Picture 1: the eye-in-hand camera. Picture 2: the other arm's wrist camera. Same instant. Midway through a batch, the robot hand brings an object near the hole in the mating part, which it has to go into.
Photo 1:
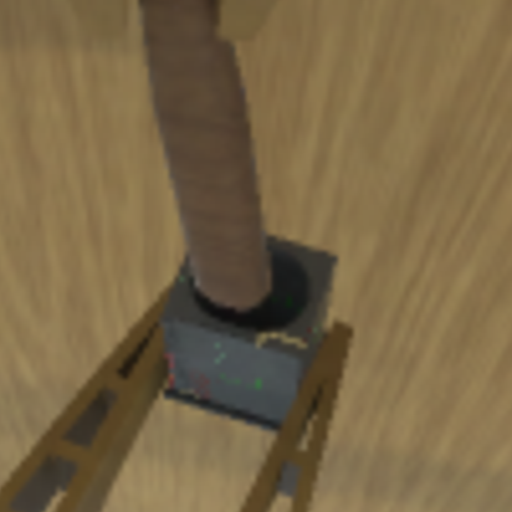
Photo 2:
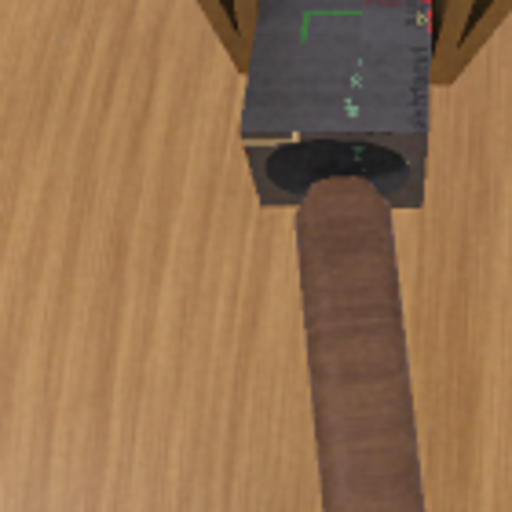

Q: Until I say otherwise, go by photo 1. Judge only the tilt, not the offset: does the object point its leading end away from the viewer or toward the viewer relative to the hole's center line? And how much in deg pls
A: Toward, 10 degrees
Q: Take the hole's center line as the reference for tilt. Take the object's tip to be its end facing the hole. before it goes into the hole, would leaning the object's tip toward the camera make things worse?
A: yes
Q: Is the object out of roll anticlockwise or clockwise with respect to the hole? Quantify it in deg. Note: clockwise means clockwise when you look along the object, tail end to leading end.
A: Clockwise, 3 degrees
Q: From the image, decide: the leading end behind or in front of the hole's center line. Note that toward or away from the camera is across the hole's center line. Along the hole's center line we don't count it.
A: In front
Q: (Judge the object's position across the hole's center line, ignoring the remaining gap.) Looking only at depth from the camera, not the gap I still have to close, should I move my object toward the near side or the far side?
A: Toward the far side.
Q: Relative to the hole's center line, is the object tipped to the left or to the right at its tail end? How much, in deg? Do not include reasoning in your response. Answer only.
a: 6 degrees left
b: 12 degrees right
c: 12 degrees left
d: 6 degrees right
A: a
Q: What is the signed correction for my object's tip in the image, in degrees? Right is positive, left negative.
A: -6°
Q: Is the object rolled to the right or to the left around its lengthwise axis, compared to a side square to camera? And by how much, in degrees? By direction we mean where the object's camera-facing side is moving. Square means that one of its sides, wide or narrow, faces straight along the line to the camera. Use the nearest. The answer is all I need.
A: Left, 31 degrees
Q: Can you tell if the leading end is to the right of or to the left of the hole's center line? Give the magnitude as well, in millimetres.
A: Left, 2.3 mm
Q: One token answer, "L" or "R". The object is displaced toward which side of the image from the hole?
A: L
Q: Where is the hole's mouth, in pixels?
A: [250, 284]
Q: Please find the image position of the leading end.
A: [235, 294]
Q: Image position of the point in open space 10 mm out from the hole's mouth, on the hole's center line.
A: [250, 258]
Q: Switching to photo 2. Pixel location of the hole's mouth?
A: [337, 171]
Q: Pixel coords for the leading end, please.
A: [339, 185]
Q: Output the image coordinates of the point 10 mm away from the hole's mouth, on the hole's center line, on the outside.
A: [332, 235]
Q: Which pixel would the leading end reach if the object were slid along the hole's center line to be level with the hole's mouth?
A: [342, 153]
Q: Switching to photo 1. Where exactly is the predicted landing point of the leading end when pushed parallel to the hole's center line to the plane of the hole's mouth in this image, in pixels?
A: [235, 307]
